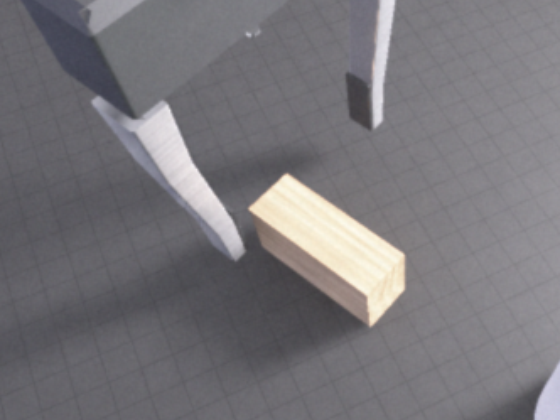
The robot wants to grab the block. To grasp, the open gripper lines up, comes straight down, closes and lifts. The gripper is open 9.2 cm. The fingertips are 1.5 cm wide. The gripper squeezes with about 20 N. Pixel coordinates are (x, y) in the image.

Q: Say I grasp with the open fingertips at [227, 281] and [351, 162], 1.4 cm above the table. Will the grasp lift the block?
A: Yes
